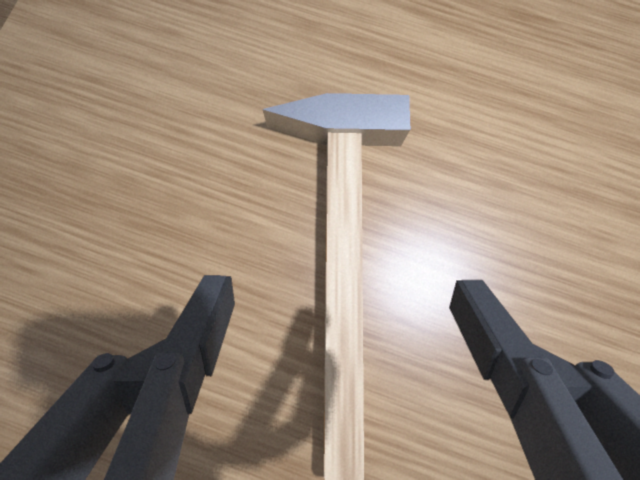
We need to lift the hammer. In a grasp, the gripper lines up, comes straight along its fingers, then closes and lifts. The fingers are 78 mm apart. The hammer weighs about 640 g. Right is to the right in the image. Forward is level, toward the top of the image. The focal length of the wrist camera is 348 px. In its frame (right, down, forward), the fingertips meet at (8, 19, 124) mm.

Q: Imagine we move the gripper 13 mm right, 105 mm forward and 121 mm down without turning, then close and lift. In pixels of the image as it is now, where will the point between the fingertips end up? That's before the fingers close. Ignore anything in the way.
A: (345, 154)

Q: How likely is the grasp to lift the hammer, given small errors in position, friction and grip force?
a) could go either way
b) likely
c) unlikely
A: a
